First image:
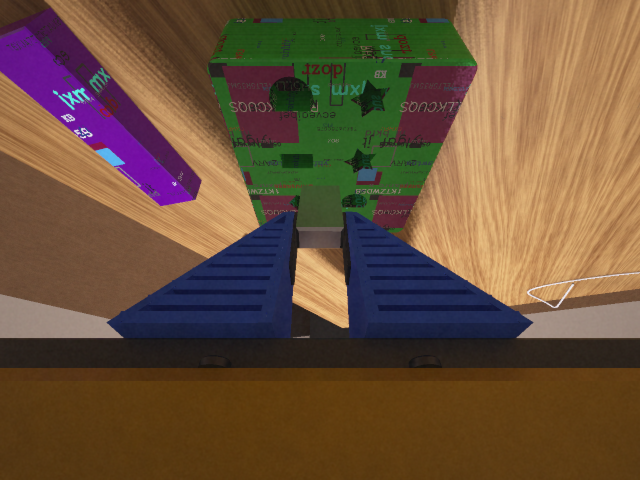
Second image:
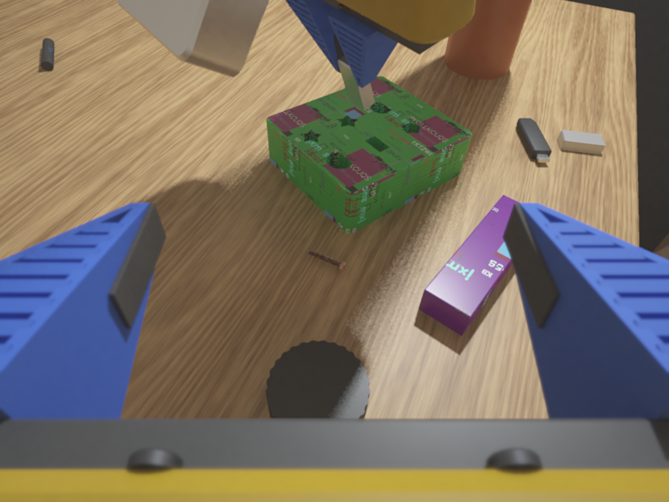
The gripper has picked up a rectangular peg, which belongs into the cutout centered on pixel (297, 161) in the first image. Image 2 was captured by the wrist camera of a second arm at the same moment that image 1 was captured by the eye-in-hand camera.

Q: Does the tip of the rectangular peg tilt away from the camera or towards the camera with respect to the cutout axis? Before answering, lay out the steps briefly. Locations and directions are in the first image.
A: If it were straight, the rectangular peg would be seen about 48° from end-on
It's seen about 27° from end-on
Its tail end leans 48 - 27 = 21° towards the camera, so its tip points away from the camera
Answer: away
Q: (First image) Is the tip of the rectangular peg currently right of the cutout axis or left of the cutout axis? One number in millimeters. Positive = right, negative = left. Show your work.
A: Tip at (320, 194), cutout at (297, 161)
Gap along the axis ≈ 24.6 mm
Pushed straight in, it lands at (320, 151)
Its miss has a component of 22.9 px right
Scale that way ≈ 2.25 px/mm
Offset = 22.9 / 2.25 = 10.2 mm
Answer: 10.2
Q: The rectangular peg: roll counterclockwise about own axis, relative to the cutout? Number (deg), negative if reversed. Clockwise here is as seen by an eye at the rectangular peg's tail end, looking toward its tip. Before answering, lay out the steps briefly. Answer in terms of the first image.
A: Across its tip, its midline runs from (304, 194) to (336, 194)
Matched to the cutout, that would run from (304, 194) to (336, 194)
So it's rolled about 0°
Answer: 0
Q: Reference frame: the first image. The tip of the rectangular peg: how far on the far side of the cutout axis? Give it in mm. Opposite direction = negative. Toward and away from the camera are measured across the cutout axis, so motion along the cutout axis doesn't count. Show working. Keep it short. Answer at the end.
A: The first image: tip at (320, 194), cutout at (297, 161)
The second image: tip at (362, 102), cutout at (377, 143)
Let g be the gap along the axis, d the offset away from the first image's camera, and s the offset to the right in the first image
s ≈ 10.2 mm
In the first image it looks 11.2 mm out along the axis: 0.67 g + 0.74 d - 0.04 s = 11.2
In the second image it looks -11.6 mm across the axis (right is positive): 0.74 d - 0.67 s = -11.6
Solving: g = 24.4 mm, d = -6.4 mm
Answer: -6.4
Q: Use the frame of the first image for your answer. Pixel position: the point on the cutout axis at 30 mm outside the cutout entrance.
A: (293, 214)
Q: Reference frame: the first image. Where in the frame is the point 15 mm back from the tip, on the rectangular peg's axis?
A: (320, 214)
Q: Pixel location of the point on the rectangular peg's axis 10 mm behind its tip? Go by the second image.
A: (358, 89)
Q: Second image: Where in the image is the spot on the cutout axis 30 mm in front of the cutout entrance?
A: (382, 98)
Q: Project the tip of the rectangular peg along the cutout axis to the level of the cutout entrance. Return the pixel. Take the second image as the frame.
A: (358, 138)
